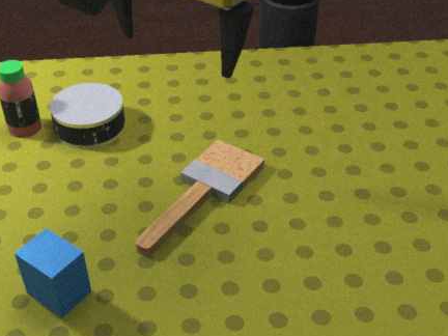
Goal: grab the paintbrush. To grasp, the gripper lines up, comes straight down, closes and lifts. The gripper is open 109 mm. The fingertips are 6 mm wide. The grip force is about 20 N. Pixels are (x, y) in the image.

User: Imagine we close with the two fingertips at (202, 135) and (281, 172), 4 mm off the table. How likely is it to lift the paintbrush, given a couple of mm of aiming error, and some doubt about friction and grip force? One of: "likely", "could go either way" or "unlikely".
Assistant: could go either way
